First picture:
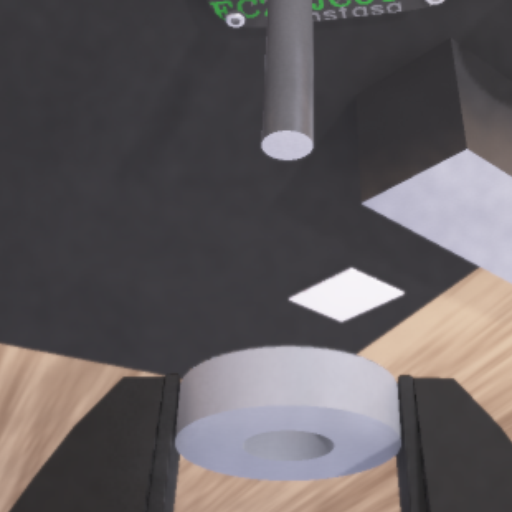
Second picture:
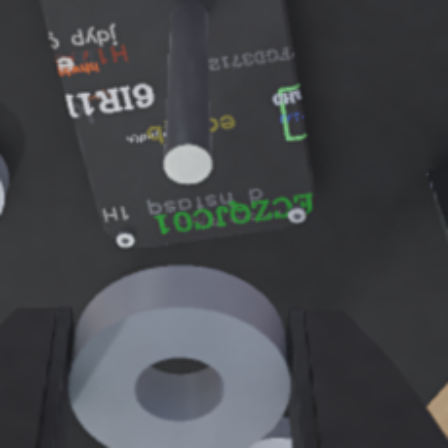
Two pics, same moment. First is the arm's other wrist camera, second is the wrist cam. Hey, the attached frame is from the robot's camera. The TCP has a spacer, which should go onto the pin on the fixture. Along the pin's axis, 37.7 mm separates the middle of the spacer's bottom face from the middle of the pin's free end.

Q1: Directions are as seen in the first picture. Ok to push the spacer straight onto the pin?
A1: Yes. It's lined up and straight, so push it straight on.
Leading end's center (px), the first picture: [289, 388]
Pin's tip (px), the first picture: [287, 145]
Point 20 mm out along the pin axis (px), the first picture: [285, 261]
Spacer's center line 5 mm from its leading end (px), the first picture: [288, 429]
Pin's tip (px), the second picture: [187, 164]
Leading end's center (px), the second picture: [180, 343]
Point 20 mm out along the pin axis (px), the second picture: [187, 250]
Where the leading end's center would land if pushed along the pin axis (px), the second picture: [183, 161]
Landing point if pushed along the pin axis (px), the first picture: [292, 148]
